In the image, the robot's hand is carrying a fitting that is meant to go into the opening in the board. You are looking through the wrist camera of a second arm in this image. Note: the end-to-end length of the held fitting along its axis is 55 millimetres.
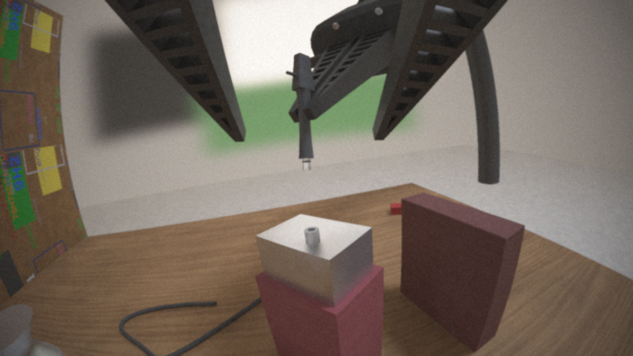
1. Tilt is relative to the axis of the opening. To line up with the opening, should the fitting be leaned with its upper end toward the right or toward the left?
Its upper end should be leaned toward the left.

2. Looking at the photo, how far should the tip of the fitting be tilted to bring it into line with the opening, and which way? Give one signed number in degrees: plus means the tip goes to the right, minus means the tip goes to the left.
5°

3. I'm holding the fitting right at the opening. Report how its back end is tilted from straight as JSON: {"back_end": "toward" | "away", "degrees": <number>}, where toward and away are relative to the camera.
{"back_end": "away", "degrees": 11}

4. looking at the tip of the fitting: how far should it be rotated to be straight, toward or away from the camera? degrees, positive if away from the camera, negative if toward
+11°

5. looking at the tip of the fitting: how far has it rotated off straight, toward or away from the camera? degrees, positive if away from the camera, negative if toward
-11°

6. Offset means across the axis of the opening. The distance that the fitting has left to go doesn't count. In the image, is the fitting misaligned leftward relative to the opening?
No

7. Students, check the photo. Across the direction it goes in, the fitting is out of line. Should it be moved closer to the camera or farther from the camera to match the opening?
Closer

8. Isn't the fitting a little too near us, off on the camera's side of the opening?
No
